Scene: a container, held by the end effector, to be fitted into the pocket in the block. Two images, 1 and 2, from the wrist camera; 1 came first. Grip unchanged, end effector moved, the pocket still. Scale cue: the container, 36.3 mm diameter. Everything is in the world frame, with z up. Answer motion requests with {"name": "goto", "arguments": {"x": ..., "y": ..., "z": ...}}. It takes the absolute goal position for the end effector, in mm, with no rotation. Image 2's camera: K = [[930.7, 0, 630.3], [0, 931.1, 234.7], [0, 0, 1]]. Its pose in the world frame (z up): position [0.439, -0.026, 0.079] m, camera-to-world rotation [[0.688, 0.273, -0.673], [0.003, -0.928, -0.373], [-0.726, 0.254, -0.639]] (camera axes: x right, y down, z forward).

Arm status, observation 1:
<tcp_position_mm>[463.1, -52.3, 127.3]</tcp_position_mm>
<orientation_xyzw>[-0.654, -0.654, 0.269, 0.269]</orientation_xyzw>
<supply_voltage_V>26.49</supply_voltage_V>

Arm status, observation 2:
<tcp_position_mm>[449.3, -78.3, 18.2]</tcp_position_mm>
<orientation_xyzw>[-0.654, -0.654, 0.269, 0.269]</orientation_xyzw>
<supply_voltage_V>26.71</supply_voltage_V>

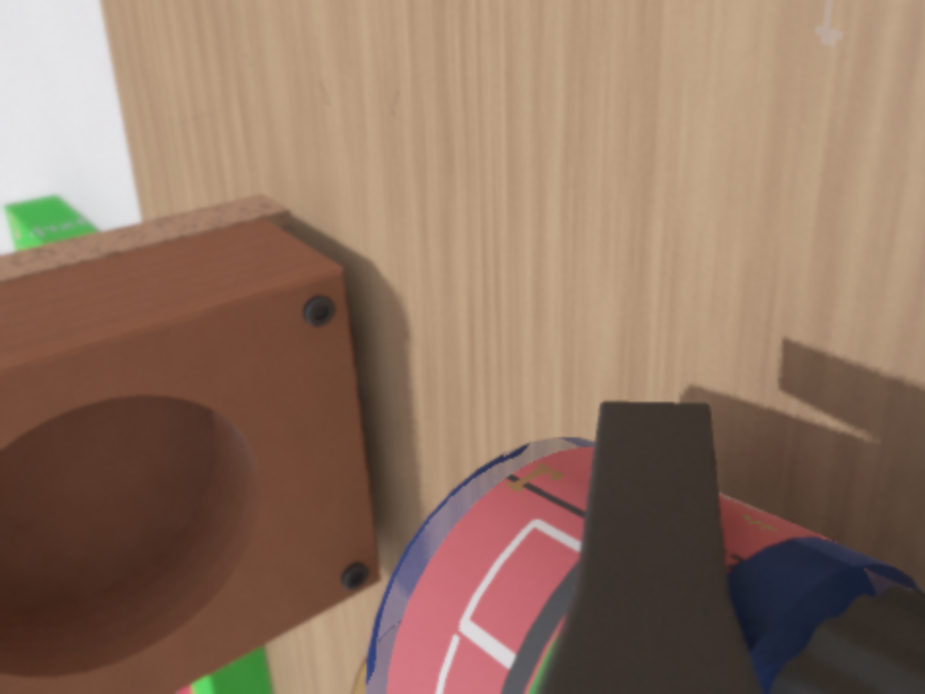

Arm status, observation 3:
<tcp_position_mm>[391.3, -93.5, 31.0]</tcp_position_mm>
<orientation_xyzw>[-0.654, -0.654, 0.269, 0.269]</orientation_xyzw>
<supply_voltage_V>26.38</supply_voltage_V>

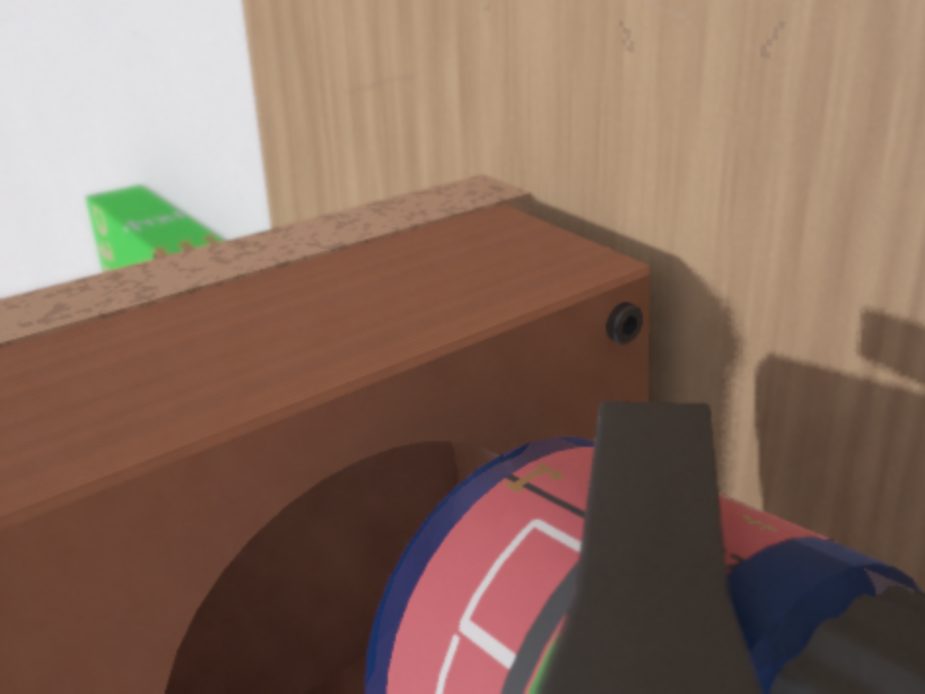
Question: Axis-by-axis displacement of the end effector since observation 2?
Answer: [-58.0, -15.2, 12.8]
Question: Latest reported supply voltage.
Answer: 26.38 V
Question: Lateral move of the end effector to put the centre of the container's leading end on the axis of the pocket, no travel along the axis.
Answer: {"name": "goto", "arguments": {"x": 391.3, "y": -99.6, "z": 40.6}}
